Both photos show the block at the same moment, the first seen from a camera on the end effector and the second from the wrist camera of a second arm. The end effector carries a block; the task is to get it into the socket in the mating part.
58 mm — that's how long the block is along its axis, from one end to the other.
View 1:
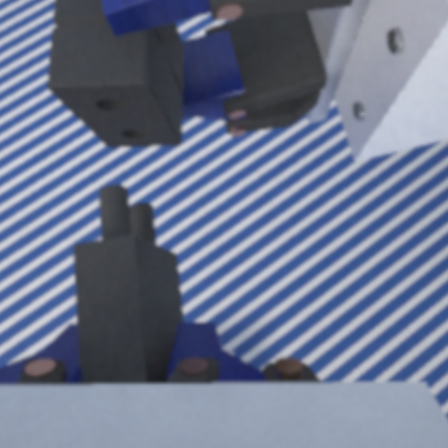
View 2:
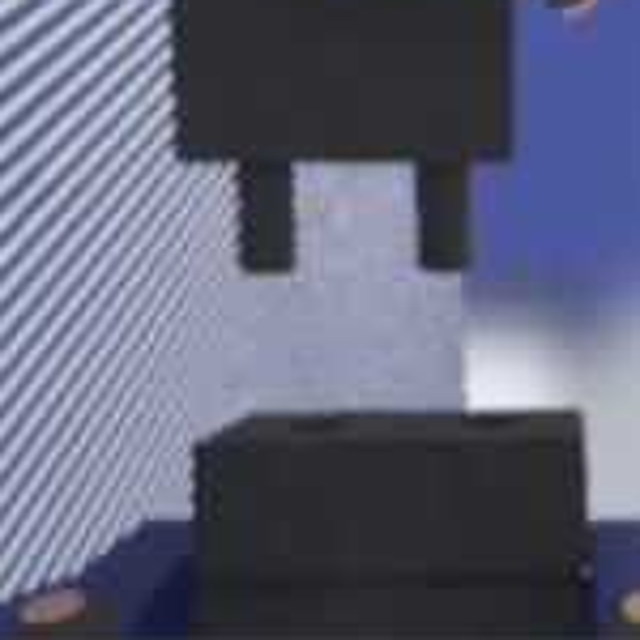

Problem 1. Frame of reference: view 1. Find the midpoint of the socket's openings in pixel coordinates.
(124, 121)
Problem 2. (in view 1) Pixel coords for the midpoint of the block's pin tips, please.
(127, 197)
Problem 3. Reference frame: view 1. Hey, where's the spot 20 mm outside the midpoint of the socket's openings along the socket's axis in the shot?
(119, 212)
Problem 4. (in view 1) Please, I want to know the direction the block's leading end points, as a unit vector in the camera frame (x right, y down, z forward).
[-0.14, -0.95, 0.28]
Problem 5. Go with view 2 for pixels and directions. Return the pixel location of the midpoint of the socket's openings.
(404, 423)
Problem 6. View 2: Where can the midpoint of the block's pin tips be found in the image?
(356, 271)
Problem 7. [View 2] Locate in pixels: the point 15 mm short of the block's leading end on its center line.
(353, 124)
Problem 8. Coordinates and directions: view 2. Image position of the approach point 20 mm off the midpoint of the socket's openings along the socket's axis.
(404, 228)
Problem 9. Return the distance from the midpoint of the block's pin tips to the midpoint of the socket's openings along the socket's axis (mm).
15.7
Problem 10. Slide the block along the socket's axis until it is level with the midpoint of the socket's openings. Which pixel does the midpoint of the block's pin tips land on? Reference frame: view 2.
(356, 424)
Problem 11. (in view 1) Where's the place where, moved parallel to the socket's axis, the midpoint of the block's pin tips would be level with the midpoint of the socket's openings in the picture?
(131, 128)
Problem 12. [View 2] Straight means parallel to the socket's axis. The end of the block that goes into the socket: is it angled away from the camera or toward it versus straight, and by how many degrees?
Away from the camera, 7°
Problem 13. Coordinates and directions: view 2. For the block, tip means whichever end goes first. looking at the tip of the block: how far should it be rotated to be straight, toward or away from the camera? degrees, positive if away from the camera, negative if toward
-7°
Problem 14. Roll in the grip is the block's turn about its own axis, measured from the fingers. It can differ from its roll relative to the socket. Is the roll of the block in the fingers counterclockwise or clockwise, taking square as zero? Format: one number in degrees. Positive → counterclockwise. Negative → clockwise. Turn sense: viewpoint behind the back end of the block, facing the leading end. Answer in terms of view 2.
7
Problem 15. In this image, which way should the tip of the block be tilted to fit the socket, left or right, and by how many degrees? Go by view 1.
Right, 7 degrees
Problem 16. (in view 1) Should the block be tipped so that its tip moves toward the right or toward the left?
Its tip should move toward the right.
